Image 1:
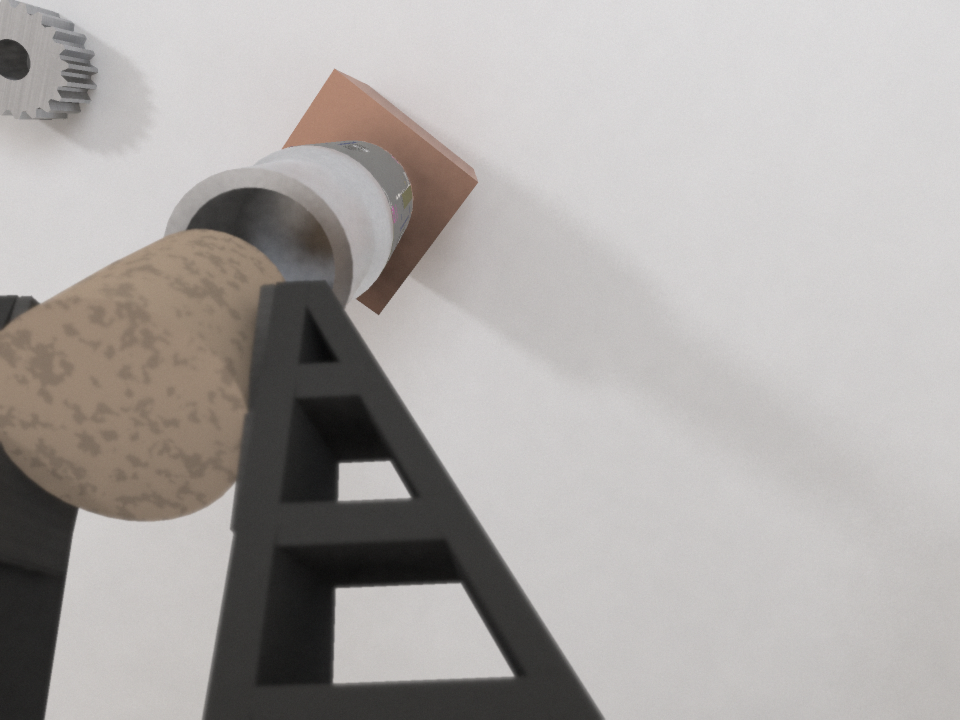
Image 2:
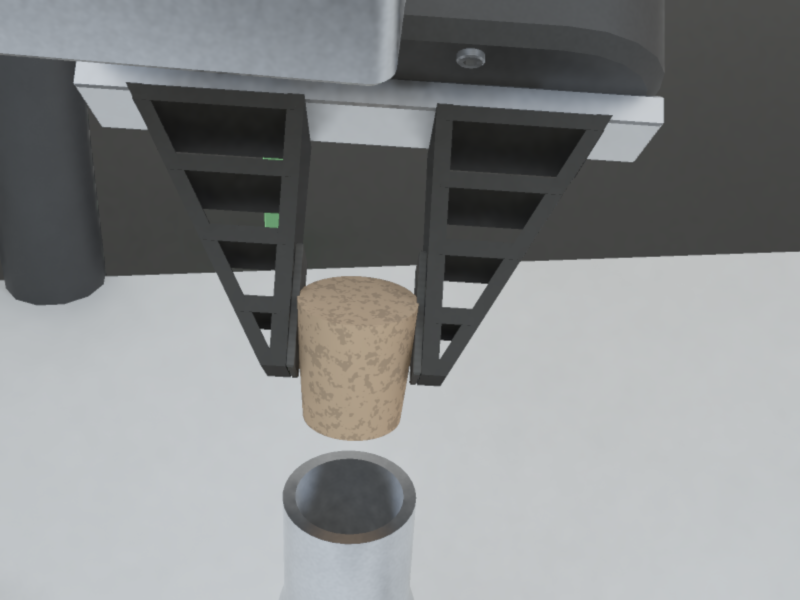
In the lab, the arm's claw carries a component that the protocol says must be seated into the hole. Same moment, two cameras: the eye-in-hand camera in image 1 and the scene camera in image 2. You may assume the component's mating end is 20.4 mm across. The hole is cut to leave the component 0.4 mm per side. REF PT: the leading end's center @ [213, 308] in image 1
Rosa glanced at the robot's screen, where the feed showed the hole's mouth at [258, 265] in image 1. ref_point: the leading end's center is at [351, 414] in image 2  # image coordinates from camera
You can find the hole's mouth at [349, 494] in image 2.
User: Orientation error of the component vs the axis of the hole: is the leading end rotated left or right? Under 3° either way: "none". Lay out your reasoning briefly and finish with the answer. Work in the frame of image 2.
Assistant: Leading end at [351, 414]
20 mm back along its center line: [357, 318]
If it were straight, that would be at [354, 326]
The difference has a component of 2.8 px right
At about 5.6 px/mm, that's 2.8 / 5.6 = 0.5 mm
Its rear end leans asin(0.5 / 20) = 1° that way, so its leading end points left
=> none
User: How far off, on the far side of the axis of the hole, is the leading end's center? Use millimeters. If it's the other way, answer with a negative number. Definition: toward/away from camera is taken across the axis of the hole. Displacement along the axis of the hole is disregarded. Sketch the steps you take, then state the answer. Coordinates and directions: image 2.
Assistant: Image 2: leading end at [351, 414], hole at [349, 494]
Image 1: leading end at [213, 308], hole at [258, 265]
Let g be the gap along the axis, d the offset away from image 2's camera, and s the offset to the right in image 2
s ≈ 0.0 mm
In image 2 it looks 14.8 mm out along the axis: 0.73 g + 0.69 d = 14.8
In image 1 it looks 1.1 mm across the axis (down is positive): 0.89 d - 0.46 s = 1.1
Solving: g = 19.1 mm, d = 1.2 mm
=> +1.2
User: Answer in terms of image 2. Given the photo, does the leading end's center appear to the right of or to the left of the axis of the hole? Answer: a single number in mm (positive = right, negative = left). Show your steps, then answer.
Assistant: Leading end at [351, 414], hole at [349, 494]
Gap along the axis ≈ 19.2 mm
Pushed straight in, it lands at [349, 490]
Its miss has a component of 0.1 px right
Scale that way ≈ 5.07 px/mm
Offset = 0.1 / 5.07 = 0.0 mm
=> 0.0
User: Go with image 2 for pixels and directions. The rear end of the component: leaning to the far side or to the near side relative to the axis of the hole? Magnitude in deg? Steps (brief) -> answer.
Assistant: Leading end at [351, 414]
20 mm back along its center line: [357, 318]
If it were straight, that would be at [354, 326]
The difference has a component of 9.1 px to the far side
At about 3.13 px/mm, that's 9.1 / 3.13 = 2.9 mm
Its rear end leans asin(2.9 / 20) = 8° that way, so its leading end points to the near side
=> Far side, 8°
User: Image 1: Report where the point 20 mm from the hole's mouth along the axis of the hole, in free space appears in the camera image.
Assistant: [208, 299]
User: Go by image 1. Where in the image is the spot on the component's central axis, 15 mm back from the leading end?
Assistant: [160, 369]
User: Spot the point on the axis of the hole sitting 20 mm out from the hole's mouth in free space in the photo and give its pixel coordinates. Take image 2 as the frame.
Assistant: [351, 415]
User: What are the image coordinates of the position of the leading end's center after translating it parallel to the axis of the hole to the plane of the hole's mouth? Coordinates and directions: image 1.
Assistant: [259, 274]
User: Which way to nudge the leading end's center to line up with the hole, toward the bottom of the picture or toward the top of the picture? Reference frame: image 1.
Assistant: Up
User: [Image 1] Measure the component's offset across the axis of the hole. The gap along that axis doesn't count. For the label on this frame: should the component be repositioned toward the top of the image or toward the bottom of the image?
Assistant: Top
